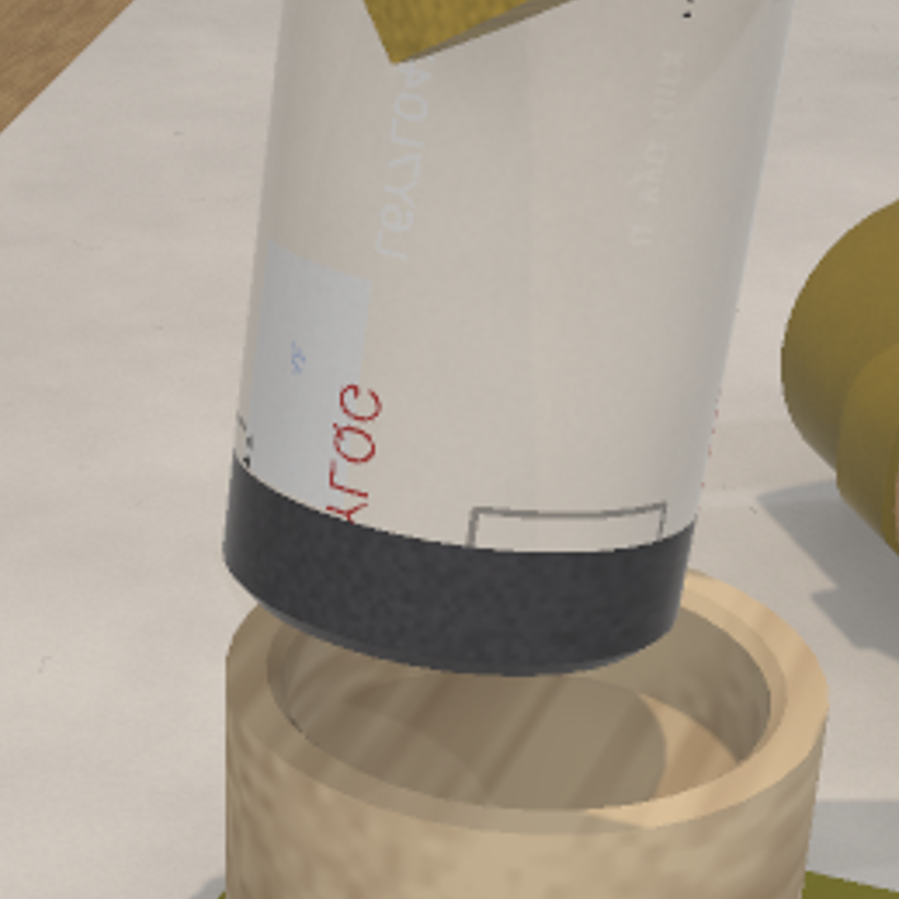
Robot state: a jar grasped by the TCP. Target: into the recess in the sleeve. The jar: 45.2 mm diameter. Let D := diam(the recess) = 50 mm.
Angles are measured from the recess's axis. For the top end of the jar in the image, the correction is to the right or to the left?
left
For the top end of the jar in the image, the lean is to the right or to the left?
right
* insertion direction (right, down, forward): [-0.02, 0.85, 0.52]
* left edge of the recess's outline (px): (281, 655)
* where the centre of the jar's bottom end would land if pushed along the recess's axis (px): (442, 679)
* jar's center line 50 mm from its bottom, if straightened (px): (473, 93)
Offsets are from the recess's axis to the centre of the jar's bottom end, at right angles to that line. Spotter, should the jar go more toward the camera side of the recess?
No
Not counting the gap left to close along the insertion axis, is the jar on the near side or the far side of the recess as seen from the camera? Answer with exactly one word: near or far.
near
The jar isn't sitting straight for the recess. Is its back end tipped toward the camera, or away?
Away
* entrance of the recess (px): (525, 669)
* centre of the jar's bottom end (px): (447, 593)
